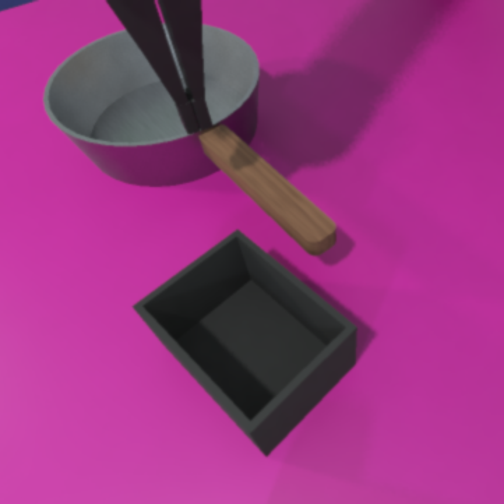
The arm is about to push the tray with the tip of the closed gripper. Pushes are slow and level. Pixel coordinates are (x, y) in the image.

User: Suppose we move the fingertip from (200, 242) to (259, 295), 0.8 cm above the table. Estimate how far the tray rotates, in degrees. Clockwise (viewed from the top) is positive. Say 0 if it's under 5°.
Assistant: 19
